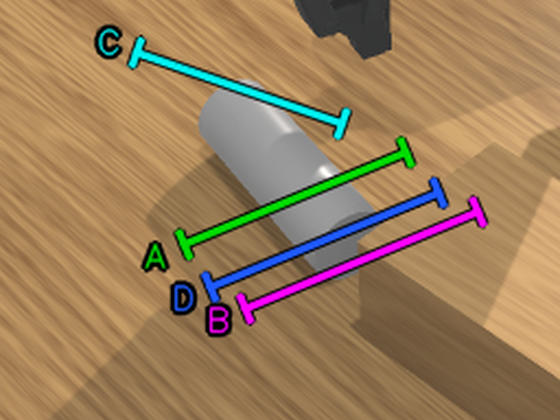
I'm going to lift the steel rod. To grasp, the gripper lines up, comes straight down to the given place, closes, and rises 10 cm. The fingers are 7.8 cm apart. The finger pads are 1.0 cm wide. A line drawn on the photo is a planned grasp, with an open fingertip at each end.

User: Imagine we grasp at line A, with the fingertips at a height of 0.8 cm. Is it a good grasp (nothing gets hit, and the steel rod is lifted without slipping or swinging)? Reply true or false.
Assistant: true
